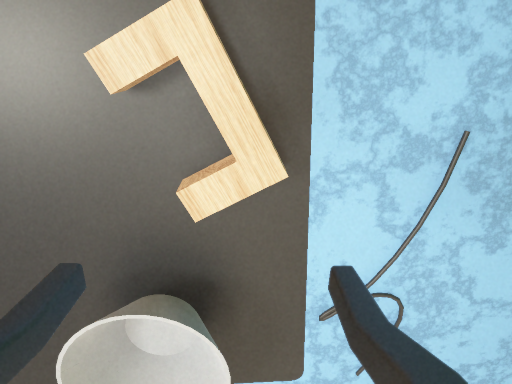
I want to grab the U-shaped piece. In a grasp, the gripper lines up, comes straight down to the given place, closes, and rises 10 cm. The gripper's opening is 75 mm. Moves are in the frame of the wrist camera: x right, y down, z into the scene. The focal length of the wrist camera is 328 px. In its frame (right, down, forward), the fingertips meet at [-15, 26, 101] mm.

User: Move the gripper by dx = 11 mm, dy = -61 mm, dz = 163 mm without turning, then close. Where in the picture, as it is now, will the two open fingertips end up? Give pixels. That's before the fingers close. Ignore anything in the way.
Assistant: [204, 147] and [297, 149]

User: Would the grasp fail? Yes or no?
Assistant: No

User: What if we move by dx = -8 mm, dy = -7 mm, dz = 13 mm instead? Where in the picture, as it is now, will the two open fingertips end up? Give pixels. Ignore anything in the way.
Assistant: [80, 245] and [297, 247]

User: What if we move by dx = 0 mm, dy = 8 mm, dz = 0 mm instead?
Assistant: [84, 303] and [329, 304]

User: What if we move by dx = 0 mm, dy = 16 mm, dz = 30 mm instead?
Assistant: [124, 297] and [312, 297]

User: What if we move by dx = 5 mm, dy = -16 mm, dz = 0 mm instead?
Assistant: [102, 223] and [346, 226]

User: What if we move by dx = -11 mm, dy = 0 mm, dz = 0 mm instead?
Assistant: [47, 276] and [293, 278]

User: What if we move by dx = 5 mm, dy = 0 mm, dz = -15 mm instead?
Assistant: [73, 292] and [361, 293]

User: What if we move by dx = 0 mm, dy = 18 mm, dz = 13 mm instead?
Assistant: [104, 320] and [320, 320]
